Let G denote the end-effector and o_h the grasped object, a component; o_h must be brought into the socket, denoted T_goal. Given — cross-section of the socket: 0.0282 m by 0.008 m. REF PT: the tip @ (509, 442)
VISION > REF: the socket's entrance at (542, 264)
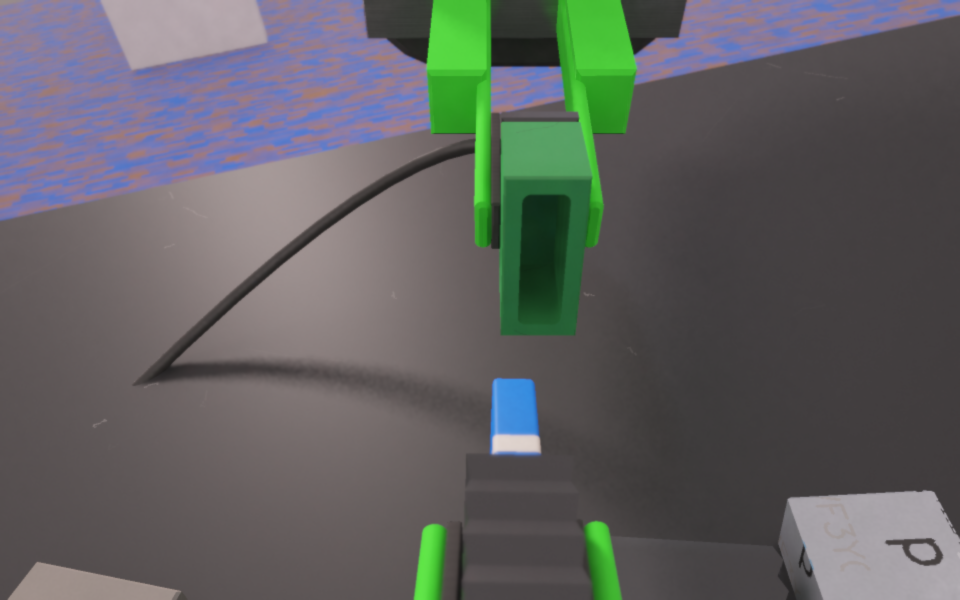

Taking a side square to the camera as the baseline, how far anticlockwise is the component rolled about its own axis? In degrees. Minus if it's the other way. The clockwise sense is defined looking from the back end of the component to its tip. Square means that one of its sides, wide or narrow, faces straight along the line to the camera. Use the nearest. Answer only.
-4
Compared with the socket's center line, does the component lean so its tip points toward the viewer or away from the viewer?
Away
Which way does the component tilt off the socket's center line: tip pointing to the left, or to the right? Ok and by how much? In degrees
Left, 1 deg
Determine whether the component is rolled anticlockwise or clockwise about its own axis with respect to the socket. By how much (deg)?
Clockwise, 1 deg
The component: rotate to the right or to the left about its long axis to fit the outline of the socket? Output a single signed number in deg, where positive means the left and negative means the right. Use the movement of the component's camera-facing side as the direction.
1
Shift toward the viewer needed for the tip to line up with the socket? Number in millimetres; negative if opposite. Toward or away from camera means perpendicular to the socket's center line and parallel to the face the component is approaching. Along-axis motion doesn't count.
11.0
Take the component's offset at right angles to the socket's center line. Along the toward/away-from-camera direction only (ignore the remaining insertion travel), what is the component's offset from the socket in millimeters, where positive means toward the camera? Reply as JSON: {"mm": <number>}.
{"mm": -11.0}
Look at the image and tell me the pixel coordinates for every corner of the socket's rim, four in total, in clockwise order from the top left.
(522, 194), (571, 194), (560, 324), (517, 324)
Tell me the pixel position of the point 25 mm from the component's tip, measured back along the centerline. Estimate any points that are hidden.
(515, 586)
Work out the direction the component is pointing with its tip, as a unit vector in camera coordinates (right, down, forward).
[0.01, -0.54, 0.84]
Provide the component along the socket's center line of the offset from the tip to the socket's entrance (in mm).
30.1 mm
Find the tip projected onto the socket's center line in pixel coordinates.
(555, 390)
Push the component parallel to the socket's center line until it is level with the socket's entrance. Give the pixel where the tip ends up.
(505, 314)
